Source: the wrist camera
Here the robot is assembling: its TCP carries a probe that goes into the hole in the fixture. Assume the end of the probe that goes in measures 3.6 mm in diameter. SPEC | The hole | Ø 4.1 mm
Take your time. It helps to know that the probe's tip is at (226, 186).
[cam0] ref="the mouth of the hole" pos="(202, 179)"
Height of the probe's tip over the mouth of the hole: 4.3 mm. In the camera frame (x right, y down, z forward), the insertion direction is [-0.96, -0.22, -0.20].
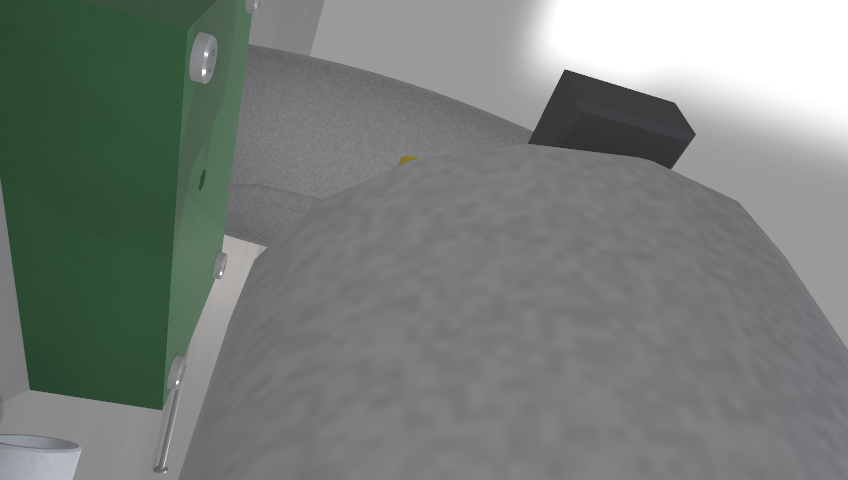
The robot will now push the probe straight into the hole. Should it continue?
Yes. It's lined up and straight, so slide it straight in.
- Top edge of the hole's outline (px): (204, 168)
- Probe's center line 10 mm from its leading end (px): (281, 198)
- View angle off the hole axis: 80°
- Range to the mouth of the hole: 11.3 cm
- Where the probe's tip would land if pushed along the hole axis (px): (202, 180)
